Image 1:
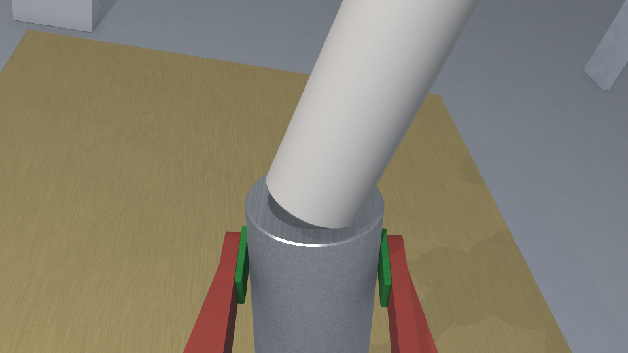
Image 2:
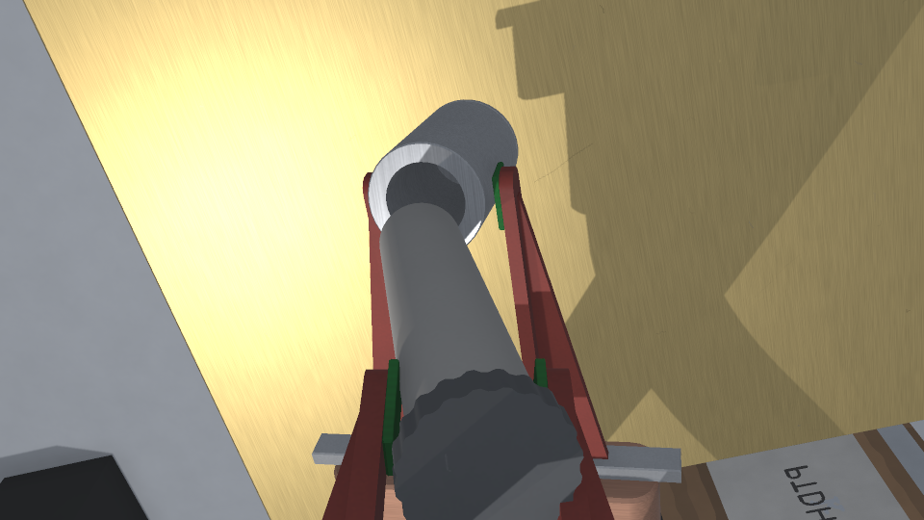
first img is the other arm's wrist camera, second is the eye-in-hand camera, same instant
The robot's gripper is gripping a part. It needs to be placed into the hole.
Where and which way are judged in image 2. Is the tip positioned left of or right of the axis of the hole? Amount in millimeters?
0 mm
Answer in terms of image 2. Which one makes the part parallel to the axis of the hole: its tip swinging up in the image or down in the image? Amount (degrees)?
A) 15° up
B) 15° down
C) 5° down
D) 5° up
D
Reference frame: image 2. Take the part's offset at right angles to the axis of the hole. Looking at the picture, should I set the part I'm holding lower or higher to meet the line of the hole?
higher
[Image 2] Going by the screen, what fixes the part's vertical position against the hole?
Bring it higher
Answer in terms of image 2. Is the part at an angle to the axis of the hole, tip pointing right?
no
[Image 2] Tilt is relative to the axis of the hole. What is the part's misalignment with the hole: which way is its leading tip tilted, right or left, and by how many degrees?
Left, 21 degrees
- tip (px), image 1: [311, 197]
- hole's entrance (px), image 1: [314, 199]
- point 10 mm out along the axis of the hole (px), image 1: [315, 164]
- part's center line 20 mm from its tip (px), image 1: [349, 121]
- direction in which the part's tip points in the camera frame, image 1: [-0.38, 0.78, 0.49]
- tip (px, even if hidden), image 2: [420, 241]
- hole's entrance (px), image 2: [425, 201]
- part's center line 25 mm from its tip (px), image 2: [429, 272]
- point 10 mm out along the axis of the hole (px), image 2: [414, 214]
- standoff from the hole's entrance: 7 mm
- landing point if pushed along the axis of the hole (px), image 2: [427, 232]
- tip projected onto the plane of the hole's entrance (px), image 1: [311, 222]
